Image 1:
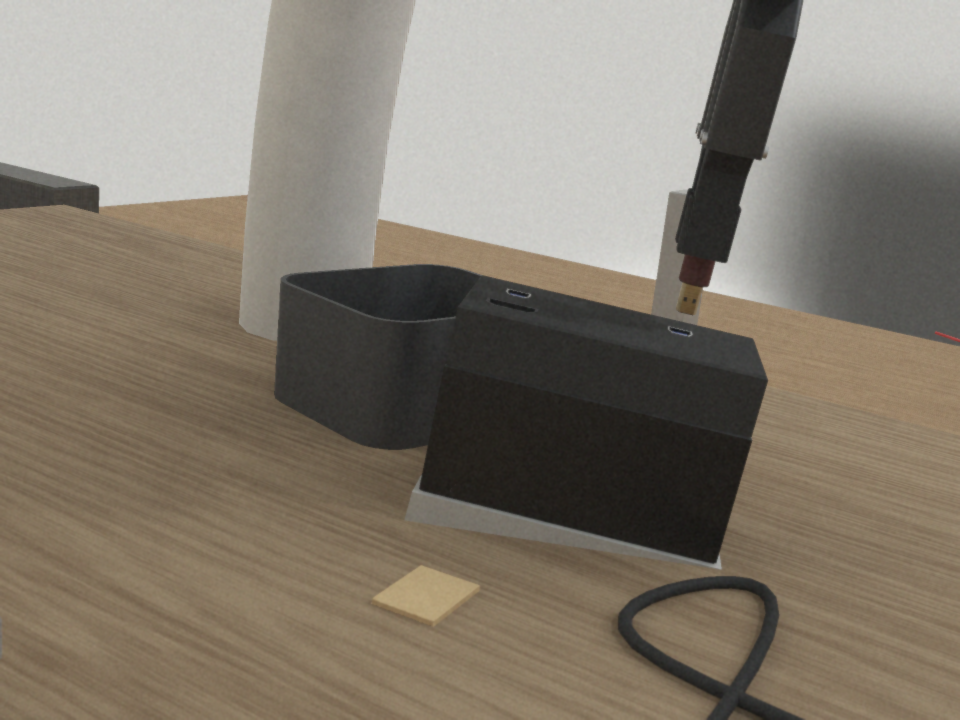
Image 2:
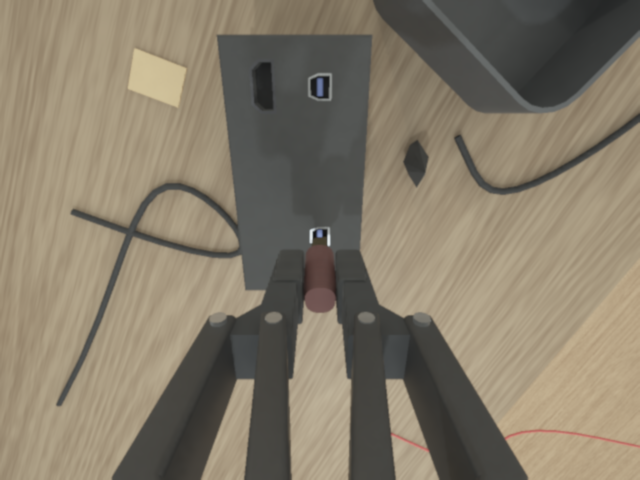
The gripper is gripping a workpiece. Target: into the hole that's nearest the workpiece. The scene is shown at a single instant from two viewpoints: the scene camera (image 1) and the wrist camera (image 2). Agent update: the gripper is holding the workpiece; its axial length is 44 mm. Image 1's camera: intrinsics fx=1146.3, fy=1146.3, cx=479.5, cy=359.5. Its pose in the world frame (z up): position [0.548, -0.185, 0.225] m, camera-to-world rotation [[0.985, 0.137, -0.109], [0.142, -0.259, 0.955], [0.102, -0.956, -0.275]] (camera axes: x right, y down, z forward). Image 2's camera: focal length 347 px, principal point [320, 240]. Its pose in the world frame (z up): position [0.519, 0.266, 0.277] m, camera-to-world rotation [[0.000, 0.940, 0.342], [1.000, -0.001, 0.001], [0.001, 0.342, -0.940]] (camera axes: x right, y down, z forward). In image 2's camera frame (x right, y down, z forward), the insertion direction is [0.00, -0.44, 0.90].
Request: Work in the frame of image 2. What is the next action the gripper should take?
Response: It's lined up and straight, so slide it straight in.
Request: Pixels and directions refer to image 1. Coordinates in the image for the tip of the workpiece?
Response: [685, 312]
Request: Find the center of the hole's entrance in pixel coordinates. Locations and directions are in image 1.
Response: [680, 331]
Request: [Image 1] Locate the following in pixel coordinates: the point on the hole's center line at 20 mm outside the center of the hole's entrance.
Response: [692, 283]
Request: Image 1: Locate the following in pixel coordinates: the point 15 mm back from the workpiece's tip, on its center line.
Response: [695, 275]
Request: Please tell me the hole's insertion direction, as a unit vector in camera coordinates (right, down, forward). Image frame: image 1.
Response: [-0.20, 0.94, 0.28]
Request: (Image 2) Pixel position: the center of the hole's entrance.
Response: [319, 236]
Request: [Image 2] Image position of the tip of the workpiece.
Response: [319, 244]
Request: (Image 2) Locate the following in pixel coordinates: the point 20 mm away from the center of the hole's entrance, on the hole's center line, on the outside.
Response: [320, 256]
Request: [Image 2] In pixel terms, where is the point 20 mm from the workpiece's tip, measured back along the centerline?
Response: [319, 266]
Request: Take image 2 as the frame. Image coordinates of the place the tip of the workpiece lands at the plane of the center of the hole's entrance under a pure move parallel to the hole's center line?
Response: [319, 236]
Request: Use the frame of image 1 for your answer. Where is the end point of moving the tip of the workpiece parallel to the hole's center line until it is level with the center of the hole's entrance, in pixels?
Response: [680, 332]
